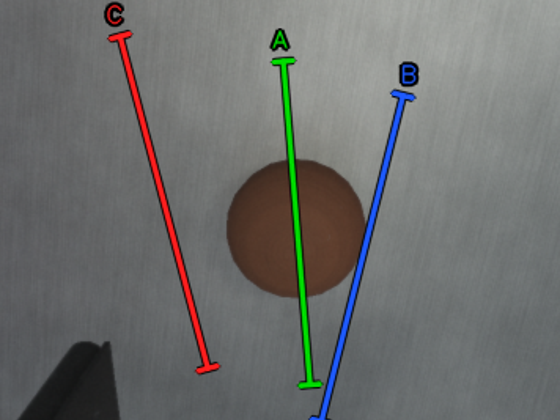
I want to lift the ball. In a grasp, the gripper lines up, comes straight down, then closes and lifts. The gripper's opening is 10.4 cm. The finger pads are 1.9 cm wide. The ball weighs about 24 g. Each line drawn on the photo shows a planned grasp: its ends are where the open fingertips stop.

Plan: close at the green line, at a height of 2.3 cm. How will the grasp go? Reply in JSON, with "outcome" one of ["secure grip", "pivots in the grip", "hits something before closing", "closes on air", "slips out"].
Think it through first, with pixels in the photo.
Open fingertips: (283, 61) and (310, 384)
Way in: clear.
The fingers overlap it by 1.9 cm from their tips.
Width at the pads: 4.1 cm
Once gripped, the pads press on it about 10° from head-on.
Weight: about 24 g
Center of mass: (296, 228), 0.0 cm horizontally from the middle of where it's gripped
The pads can hold that.
Answer: {"outcome": "secure grip"}
